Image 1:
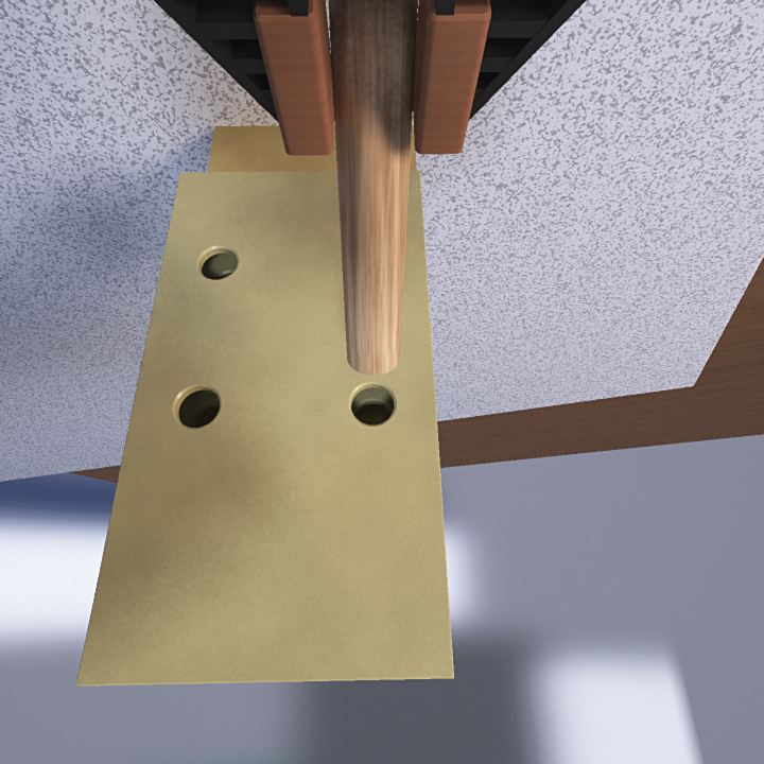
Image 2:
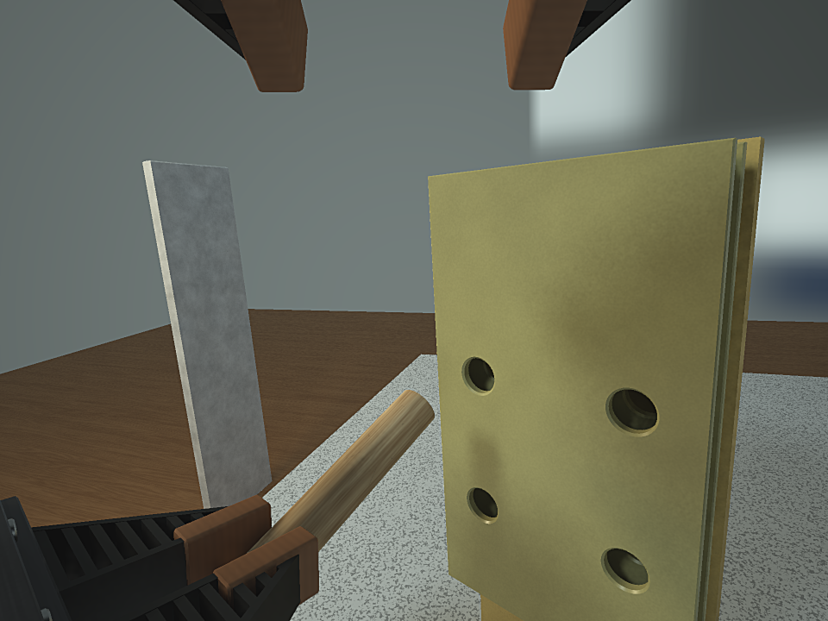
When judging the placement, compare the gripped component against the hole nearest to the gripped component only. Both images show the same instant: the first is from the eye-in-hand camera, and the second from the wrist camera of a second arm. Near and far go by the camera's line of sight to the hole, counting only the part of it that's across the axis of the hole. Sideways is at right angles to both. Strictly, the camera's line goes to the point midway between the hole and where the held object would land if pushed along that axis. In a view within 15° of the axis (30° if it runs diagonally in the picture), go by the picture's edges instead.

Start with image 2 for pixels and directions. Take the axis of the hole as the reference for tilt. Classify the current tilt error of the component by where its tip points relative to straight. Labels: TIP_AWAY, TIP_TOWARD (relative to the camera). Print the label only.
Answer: TIP_TOWARD
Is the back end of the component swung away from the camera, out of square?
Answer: Yes
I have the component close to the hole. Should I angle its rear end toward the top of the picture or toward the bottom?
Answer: Top
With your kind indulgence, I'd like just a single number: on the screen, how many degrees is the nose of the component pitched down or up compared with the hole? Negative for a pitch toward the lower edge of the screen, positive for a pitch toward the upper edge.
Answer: +17.7°
